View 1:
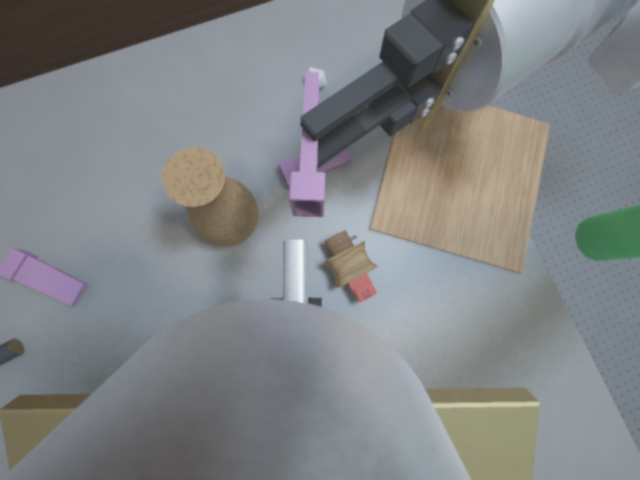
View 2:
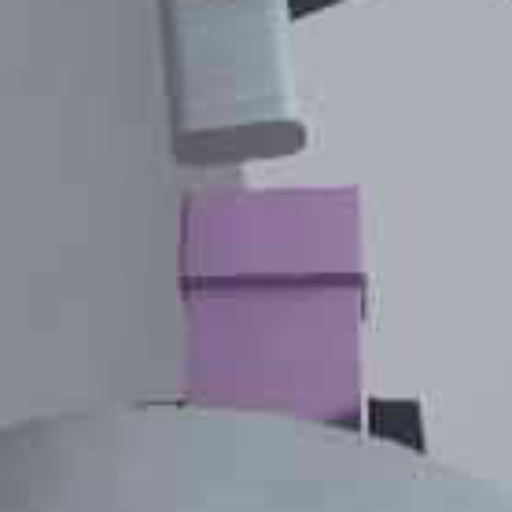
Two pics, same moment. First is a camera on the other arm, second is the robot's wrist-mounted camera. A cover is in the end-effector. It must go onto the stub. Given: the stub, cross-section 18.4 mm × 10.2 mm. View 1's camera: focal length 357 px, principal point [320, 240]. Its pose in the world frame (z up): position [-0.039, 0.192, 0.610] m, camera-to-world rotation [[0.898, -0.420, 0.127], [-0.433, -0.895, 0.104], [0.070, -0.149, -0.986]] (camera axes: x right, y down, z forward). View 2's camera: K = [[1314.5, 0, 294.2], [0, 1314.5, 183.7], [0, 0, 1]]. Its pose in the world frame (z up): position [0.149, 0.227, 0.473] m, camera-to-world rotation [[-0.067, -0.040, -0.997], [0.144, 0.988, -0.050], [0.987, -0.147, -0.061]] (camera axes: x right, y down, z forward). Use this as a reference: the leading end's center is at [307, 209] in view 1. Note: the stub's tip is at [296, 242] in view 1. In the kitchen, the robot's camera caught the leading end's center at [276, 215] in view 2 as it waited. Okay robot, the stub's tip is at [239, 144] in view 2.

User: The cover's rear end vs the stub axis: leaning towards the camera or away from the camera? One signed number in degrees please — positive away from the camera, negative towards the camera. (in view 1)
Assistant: 7
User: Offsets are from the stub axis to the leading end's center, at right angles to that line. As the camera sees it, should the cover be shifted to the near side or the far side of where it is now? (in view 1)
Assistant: the far side
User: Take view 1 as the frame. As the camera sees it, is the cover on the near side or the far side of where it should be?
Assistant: the near side
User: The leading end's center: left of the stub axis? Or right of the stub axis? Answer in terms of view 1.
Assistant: Right
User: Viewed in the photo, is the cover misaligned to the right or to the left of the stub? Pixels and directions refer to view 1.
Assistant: Right
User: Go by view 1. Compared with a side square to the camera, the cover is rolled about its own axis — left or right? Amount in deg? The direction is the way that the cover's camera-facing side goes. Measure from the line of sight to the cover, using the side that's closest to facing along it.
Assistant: 3 degrees left
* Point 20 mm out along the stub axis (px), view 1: [295, 198]
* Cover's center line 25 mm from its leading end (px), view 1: [309, 156]
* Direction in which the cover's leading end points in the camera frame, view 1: [-0.03, 0.97, -0.25]
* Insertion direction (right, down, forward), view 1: [0.01, 0.99, -0.13]
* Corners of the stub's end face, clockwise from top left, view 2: [167, 134], [304, 116], [307, 153], [177, 170]
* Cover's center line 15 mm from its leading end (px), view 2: [275, 323]
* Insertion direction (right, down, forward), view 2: [-0.12, -0.88, 0.47]
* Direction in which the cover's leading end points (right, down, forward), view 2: [0.00, -0.86, 0.50]
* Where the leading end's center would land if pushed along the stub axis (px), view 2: [264, 121]
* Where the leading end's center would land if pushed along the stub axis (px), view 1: [307, 241]
